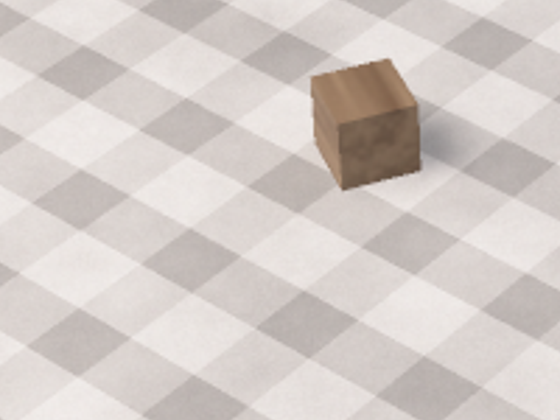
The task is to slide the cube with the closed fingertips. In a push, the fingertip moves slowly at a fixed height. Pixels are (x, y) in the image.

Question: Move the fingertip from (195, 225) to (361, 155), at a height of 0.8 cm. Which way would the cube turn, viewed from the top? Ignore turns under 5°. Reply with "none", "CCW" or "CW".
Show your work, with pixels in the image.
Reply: In the image, it goes mostly right.
The center of mass is at (365, 124). Projected to the push's height, it's at (366, 133).
The push's line passes below the center of mass.
Pushing right, below the center of mass, turns it counterclockwise.
Answer: CCW
